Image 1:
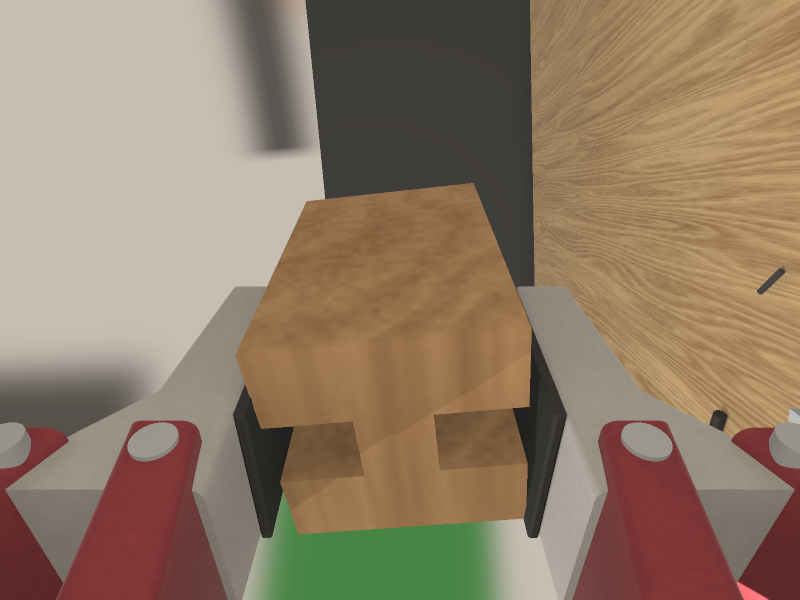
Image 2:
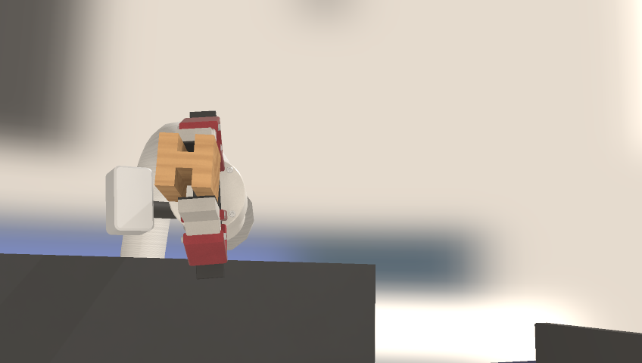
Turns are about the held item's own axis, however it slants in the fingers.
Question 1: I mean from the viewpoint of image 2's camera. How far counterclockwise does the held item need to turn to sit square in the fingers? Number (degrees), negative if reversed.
6
